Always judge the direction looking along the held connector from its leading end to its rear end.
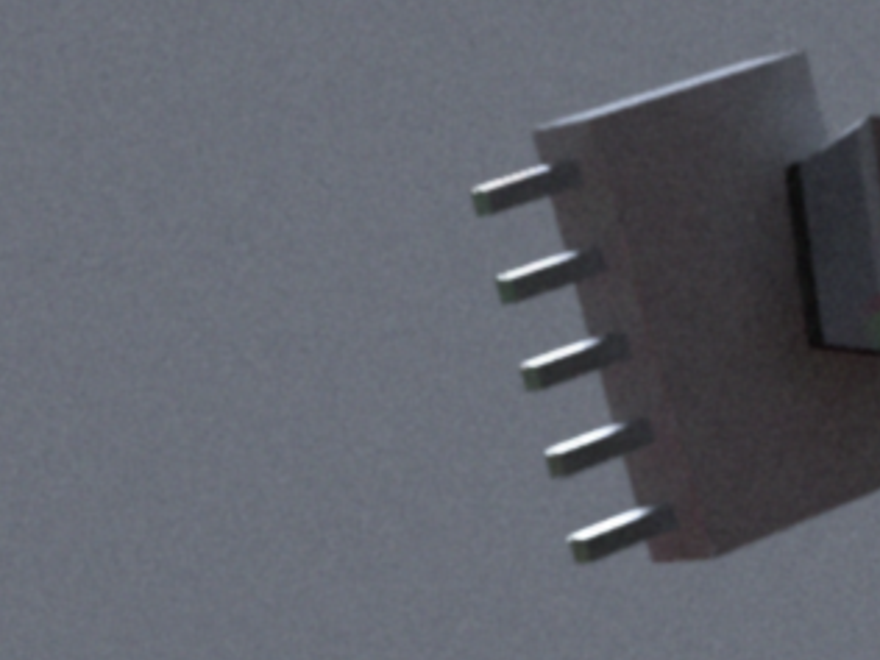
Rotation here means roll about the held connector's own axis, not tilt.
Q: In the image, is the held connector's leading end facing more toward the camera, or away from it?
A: toward
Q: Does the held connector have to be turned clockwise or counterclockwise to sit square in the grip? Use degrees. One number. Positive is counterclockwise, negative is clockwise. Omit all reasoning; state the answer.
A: 15.9
